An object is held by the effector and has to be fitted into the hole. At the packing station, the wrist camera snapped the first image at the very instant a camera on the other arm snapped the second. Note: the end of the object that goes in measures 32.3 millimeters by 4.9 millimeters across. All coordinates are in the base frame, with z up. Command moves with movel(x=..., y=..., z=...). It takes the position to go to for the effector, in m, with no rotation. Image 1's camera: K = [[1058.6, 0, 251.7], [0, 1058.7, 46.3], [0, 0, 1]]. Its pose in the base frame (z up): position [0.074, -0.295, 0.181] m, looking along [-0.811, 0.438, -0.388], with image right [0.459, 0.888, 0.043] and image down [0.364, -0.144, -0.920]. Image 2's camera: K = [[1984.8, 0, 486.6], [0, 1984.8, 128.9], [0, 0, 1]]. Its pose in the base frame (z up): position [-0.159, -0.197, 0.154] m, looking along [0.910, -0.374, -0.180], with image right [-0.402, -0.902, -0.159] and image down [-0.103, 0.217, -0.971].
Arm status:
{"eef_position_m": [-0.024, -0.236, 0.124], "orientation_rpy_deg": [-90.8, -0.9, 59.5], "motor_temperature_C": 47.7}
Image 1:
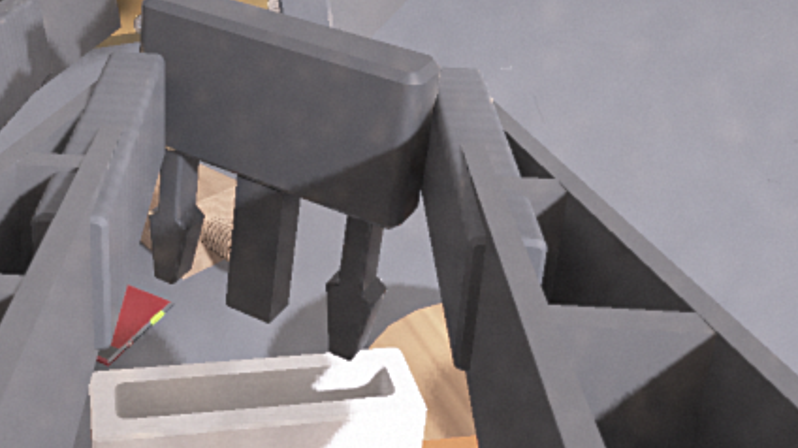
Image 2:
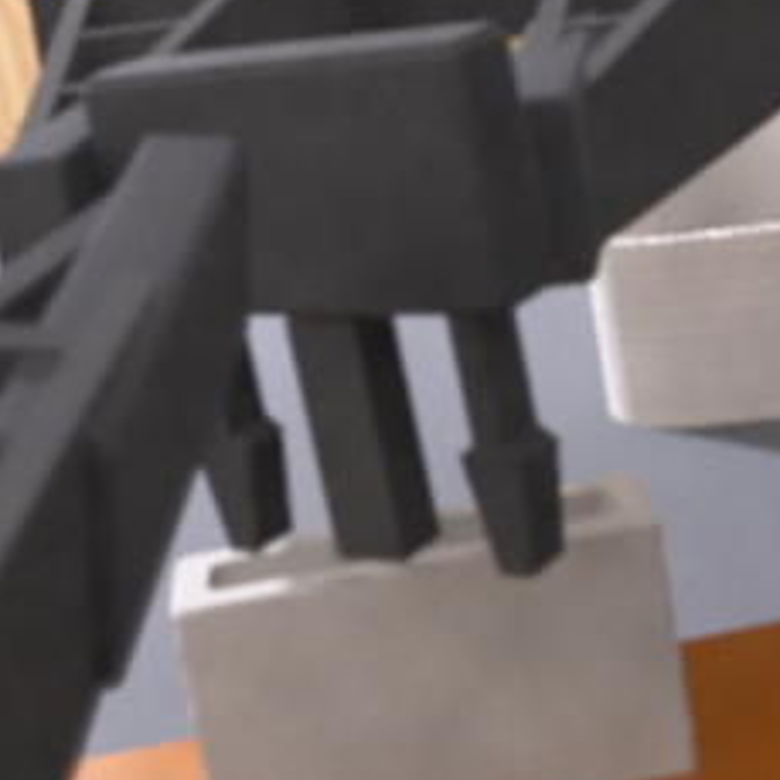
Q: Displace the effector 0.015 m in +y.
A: movel(x=-0.024, y=-0.221, z=0.124)
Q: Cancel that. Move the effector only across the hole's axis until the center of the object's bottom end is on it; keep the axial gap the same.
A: movel(x=-0.014, y=-0.241, z=0.124)
